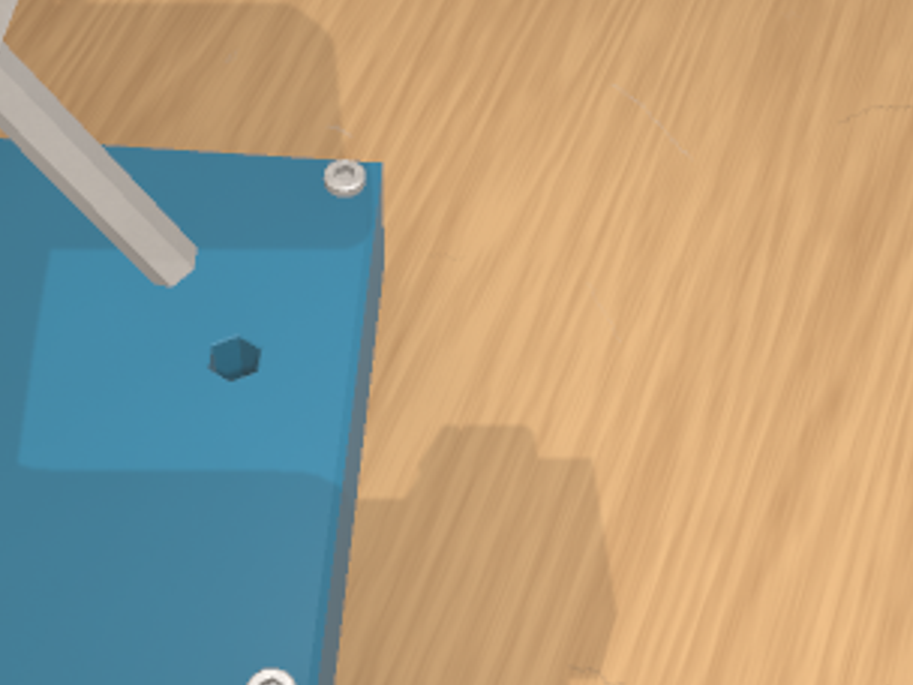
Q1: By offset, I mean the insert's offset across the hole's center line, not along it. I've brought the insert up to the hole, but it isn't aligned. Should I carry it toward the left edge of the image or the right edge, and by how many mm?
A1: The right edge, 6.5 mm

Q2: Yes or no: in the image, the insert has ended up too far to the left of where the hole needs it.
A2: Yes

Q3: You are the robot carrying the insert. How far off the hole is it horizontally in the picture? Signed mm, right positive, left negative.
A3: -6.5 mm

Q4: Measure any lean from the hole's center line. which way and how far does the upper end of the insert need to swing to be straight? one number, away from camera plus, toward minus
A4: -8°

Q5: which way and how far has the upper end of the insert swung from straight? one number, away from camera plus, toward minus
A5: +8°

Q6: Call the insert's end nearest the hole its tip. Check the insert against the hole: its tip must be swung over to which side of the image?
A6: Left

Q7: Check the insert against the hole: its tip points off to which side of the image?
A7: Right

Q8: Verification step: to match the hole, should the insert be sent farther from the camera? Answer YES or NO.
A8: NO
